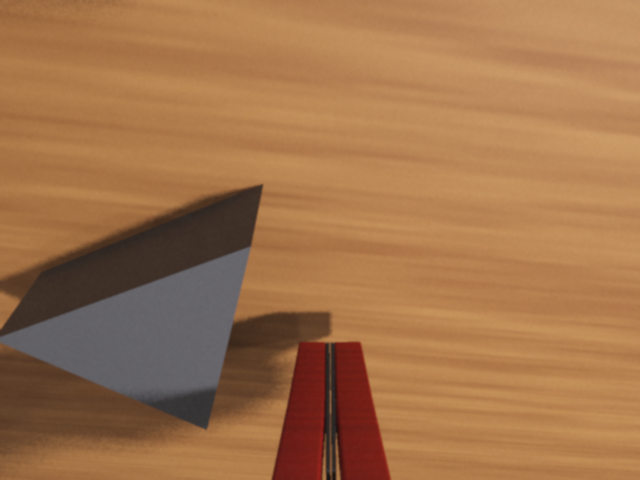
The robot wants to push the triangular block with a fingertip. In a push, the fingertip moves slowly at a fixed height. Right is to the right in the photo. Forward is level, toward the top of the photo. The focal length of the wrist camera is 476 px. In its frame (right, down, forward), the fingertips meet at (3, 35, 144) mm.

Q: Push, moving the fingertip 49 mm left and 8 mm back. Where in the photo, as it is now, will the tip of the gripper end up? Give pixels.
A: (174, 369)

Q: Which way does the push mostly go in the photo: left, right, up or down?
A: left

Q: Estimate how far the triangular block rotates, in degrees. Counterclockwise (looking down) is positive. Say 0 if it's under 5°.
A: -36

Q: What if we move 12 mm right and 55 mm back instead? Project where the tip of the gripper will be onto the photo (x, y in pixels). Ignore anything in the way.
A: (360, 449)

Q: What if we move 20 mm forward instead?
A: (331, 307)

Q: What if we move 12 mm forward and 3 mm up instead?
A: (330, 336)
